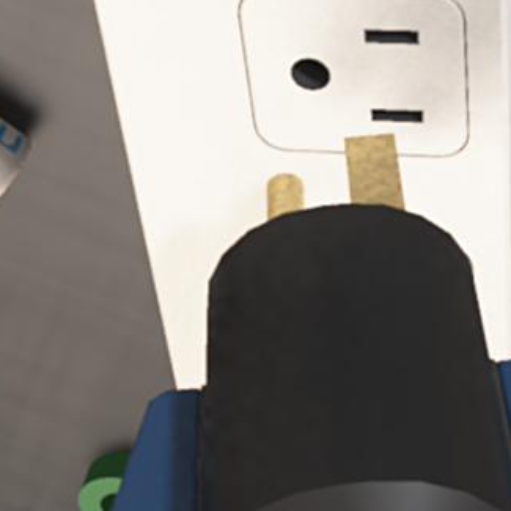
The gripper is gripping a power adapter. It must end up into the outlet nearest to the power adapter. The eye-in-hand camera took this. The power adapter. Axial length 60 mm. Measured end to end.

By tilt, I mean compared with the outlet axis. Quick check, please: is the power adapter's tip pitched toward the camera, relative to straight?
No
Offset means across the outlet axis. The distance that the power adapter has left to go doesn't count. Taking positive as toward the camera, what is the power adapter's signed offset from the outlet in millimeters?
-8 mm
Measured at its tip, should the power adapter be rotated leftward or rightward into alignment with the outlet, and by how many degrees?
Rightward, 12.2°
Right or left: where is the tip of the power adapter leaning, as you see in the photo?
left
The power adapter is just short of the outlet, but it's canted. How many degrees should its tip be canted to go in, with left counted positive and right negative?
-12.2°
